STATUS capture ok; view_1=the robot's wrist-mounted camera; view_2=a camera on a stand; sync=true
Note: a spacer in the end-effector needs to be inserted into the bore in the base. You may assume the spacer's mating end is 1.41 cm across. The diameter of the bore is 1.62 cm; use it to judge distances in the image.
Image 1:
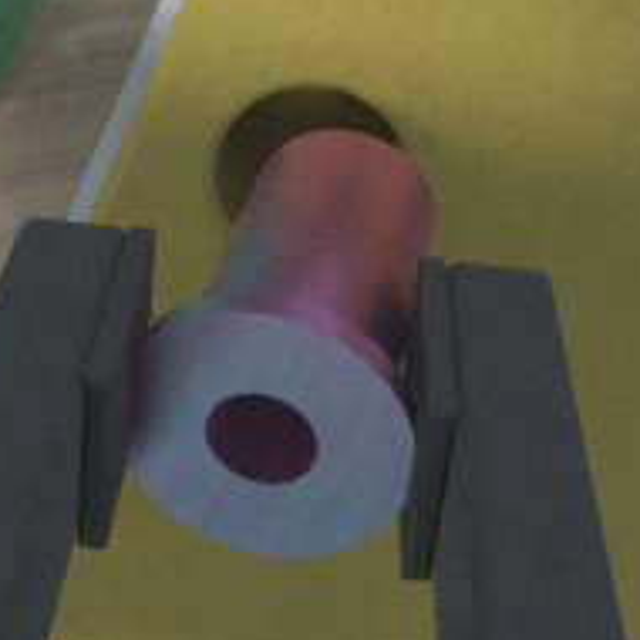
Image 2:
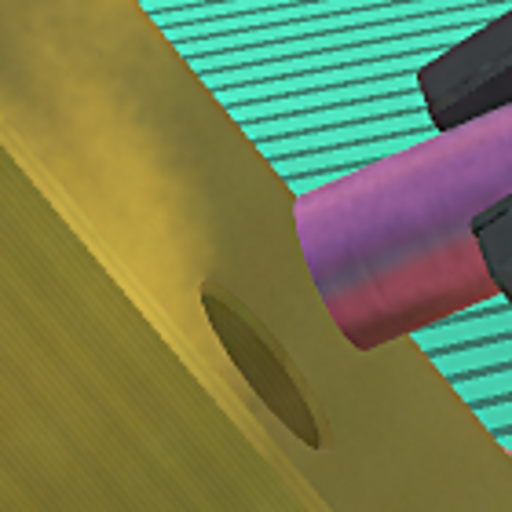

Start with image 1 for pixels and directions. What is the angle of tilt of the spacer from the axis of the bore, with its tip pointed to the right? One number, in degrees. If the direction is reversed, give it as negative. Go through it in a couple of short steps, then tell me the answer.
Tip at (345, 210)
20 mm back along its center line: (283, 378)
If it were straight, that would be at (338, 338)
The difference has a component of 51.9 px to the left
At about 15.74 px/mm, that's 51.9 / 15.74 = 3.3 mm
Its rear end leans asin(3.3 / 20) = 9° that way, so its tip points to the right
Final answer: 9

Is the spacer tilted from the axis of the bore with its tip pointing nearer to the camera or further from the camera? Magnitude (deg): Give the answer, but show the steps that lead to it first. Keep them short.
If it were straight, the spacer would be seen about 24° from end-on
It's seen about 35° from end-on
Its rear end leans 35 - 24 = 11° further from the camera, so its tip points nearer to the camera
Final answer: 11° nearer

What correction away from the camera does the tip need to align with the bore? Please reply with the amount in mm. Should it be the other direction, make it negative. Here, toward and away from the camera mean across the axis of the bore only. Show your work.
Image 1: tip at (345, 210), bore at (311, 181)
Image 2: tip at (334, 272), bore at (267, 366)
Let g be the gap along the axis, d the offset away from image 1's camera, and s the offset to the right in image 1
s ≈ 2.9 mm
In image 1 it looks 1.9 mm out along the axis: 0.39 g + 0.92 d - 0.03 s = 1.9
In image 2 it looks 9.1 mm out along the axis: 0.97 g + 0.12 d + 0.2 s = 9.1
Solving: g = 9.0 mm, d = -1.7 mm
Final answer: 1.7

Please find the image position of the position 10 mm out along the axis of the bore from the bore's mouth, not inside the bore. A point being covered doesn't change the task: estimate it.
(305, 232)

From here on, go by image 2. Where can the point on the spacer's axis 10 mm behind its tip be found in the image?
(442, 226)

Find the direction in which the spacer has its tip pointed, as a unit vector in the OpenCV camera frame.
[-0.88, 0.36, 0.32]

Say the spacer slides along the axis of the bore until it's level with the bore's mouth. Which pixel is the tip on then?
(250, 336)

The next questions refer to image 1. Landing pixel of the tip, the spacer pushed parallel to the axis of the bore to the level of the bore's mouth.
(347, 166)

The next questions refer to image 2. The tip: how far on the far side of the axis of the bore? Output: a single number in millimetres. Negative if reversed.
1.6

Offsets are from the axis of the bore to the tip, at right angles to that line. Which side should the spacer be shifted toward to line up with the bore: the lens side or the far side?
the lens side
